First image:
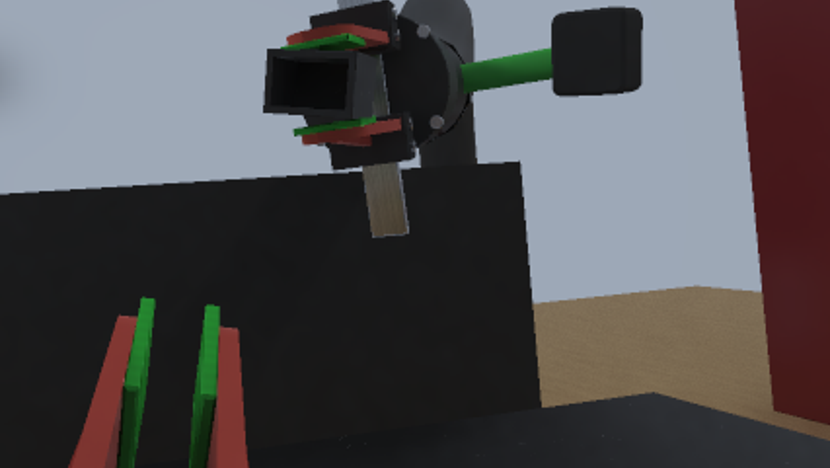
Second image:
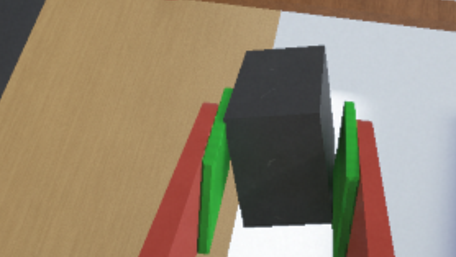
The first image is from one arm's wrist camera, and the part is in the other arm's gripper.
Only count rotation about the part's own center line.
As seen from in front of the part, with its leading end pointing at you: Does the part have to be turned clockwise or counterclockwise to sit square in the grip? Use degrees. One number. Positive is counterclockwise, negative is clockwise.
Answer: 13
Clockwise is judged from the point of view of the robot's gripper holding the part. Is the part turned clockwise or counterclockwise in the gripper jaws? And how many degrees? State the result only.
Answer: counterclockwise, 13 degrees
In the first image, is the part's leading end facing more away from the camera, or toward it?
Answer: toward
